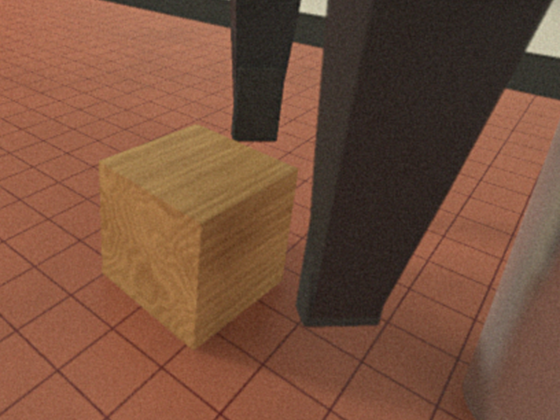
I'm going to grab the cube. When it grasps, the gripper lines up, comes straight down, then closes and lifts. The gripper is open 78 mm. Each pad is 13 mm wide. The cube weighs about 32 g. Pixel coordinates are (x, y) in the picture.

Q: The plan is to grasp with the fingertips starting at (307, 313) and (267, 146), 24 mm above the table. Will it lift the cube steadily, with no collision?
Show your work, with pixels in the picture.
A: Way in: clear.
The fingers overlap it by 14 mm from their tips.
They only catch its edge, so the first finger pushes it aside.
Answer: No
